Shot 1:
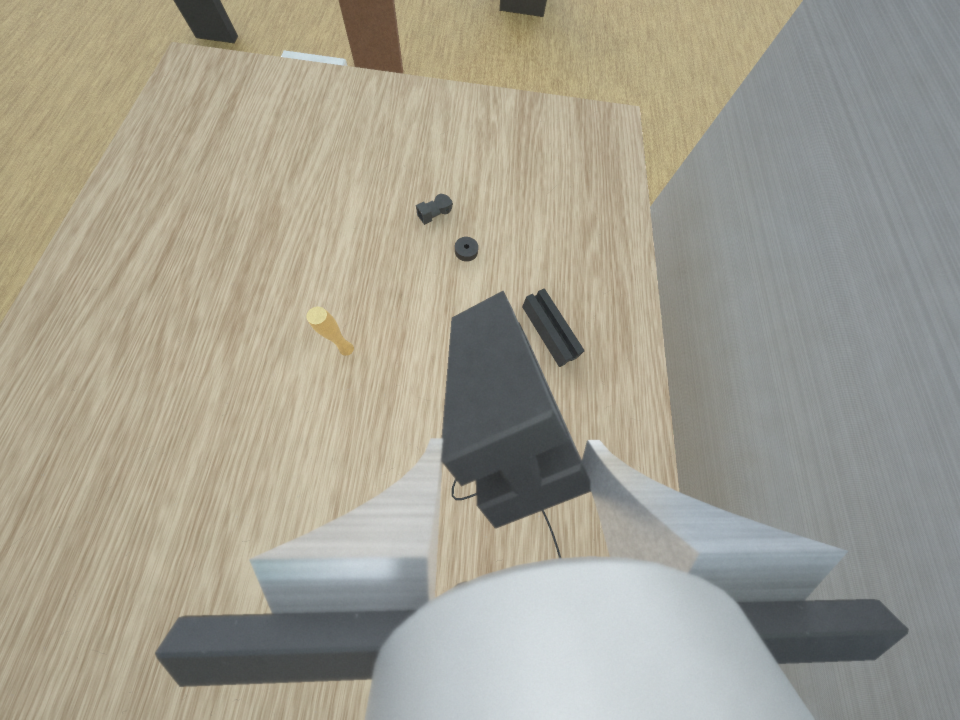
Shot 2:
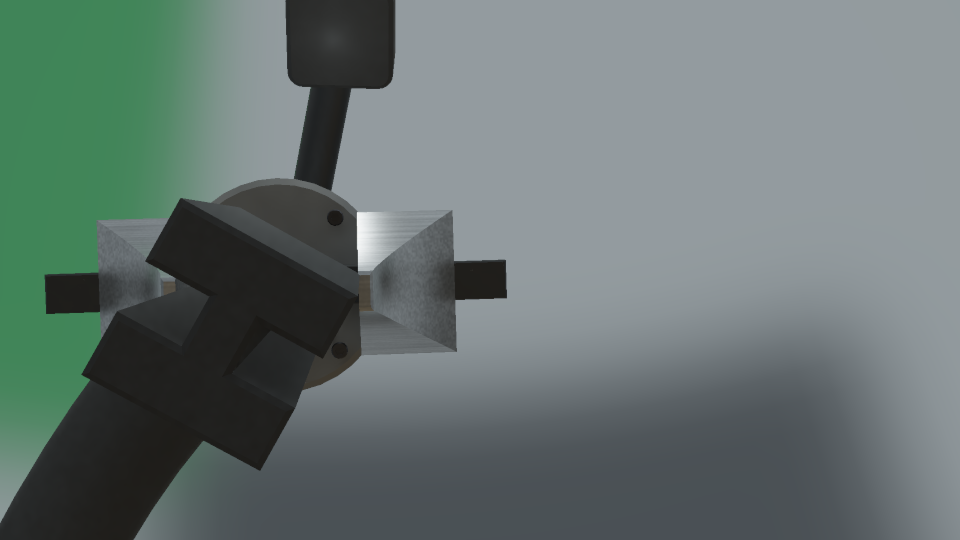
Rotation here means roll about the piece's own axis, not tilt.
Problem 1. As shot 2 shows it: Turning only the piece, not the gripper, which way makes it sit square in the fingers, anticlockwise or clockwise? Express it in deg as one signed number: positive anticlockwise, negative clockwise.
31.0
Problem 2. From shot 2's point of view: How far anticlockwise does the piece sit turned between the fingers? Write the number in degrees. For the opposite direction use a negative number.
-31.0
